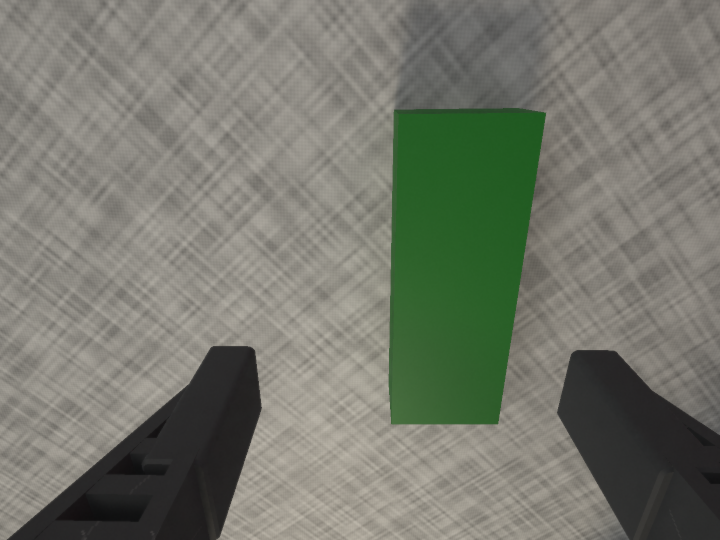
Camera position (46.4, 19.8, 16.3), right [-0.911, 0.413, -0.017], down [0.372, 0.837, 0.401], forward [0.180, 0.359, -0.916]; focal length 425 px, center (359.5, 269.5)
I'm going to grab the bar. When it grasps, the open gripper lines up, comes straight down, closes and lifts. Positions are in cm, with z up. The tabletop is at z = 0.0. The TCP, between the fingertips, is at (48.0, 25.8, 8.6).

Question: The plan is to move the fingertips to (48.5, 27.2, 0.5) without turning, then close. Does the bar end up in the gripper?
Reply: No

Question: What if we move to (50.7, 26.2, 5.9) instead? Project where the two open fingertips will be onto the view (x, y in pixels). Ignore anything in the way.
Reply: (207, 363) and (435, 366)

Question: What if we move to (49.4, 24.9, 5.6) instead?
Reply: (224, 305) and (461, 307)
